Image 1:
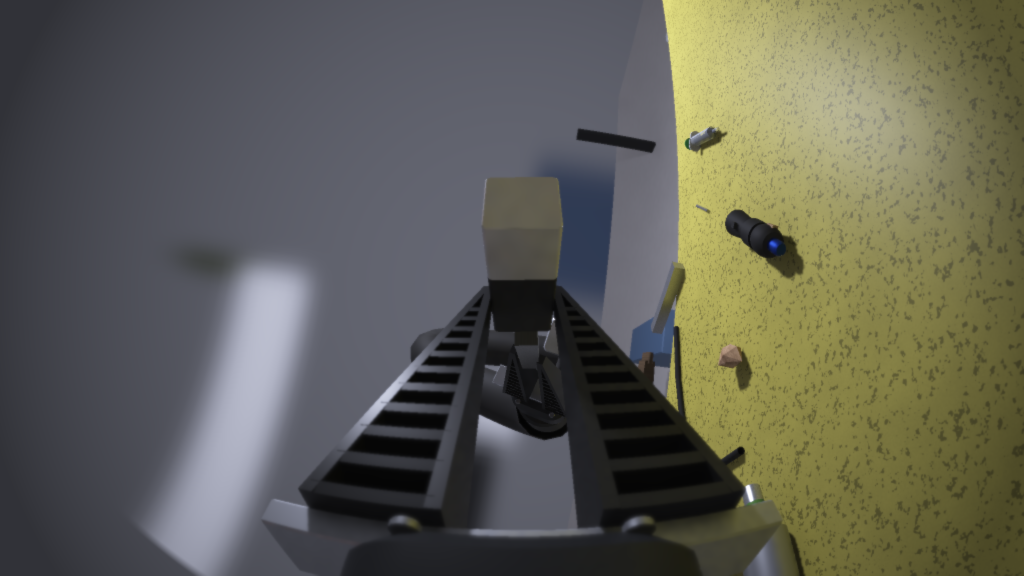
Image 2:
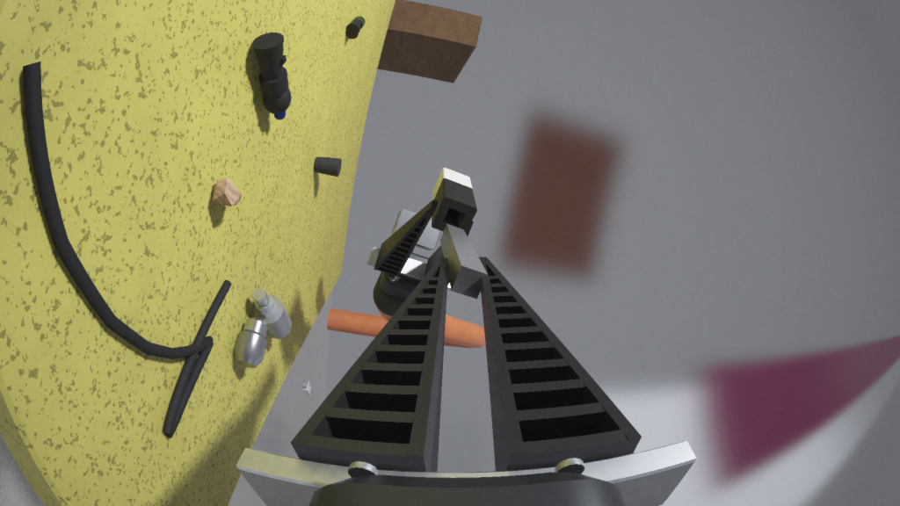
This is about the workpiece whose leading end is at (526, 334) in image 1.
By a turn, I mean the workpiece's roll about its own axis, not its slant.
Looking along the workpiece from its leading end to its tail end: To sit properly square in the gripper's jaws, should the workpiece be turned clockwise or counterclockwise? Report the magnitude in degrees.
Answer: clockwise, 23°
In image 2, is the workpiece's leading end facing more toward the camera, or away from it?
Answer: away
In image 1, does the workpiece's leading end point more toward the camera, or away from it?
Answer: toward
